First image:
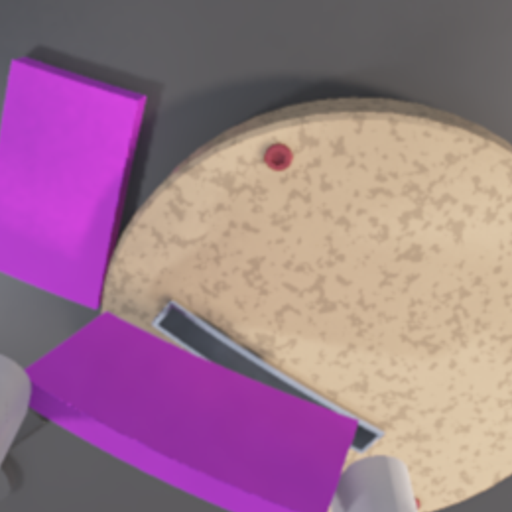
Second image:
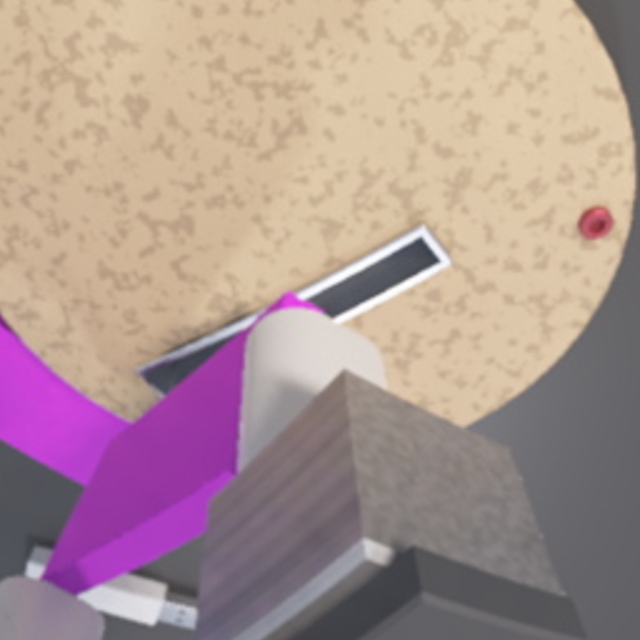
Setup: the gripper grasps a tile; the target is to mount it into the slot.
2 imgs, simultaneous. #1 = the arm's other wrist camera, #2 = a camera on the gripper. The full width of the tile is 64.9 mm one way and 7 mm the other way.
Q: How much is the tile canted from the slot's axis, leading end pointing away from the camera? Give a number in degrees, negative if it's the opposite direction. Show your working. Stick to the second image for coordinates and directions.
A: Leading end at (203, 387)
30 mm back along its center line: (150, 513)
If it were straight, that would be at (170, 505)
The difference has a component of 14.9 px further from the camera
At about 3.62 px/mm, that's 14.9 / 3.62 = 4.1 mm
Its back end leans asin(4.1 / 30) = 8° that way, so its leading end points nearer to the camera
Answer: -8
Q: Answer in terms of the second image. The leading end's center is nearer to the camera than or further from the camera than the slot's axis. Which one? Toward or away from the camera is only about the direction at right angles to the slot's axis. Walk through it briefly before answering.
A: The second image: leading end at (203, 387), slot at (284, 326)
The first image: leading end at (223, 379), slot at (269, 385)
Let g be the gap along the axis, d the offset away from the second image's camera, and s the offset to the right in the second image
s ≈ -12.3 mm
In the second image it looks 13.9 mm out along the axis: 0.62 g + 0.78 d + 0.05 s = 13.9
In the first image it looks -10.8 mm across the axis (right is positive): -0.95 d + 0.31 s = -10.8
Solving: g = 14.2 mm, d = 7.4 mm
Answer: Further
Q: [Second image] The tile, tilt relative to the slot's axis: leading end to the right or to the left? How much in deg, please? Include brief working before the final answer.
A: Leading end at (203, 387)
30 mm back along its center line: (150, 513)
If it were straight, that would be at (170, 505)
The difference has a component of 18.5 px to the left
At about 6.5 px/mm, that's 18.5 / 6.5 = 2.8 mm
Its back end leans asin(2.8 / 30) = 5° that way, so its leading end points to the right
Answer: 5 degrees right
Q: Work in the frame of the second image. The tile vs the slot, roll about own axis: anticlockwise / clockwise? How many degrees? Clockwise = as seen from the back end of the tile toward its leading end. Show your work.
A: Across its leading end, its midline runs from (187, 377) to (219, 396)
Matched to the slot, that would run from (191, 375) to (215, 398)
So it's rolled about 19° anticlockwise
Answer: 19 degrees anticlockwise
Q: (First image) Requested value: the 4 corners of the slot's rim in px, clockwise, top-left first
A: (172, 306), (379, 435), (361, 451), (156, 324)
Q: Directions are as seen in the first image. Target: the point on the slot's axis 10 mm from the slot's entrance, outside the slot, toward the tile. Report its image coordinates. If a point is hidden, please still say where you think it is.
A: (264, 407)
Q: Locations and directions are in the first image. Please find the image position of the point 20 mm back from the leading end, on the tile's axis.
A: (191, 421)
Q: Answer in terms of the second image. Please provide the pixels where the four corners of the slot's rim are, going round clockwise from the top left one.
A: (142, 373), (421, 234), (443, 262), (165, 397)
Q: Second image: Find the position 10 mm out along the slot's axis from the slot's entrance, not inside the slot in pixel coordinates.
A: (279, 358)
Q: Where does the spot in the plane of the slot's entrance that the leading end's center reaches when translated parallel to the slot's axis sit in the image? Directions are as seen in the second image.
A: (215, 341)
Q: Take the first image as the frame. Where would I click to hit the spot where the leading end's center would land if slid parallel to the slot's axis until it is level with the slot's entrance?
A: (234, 349)
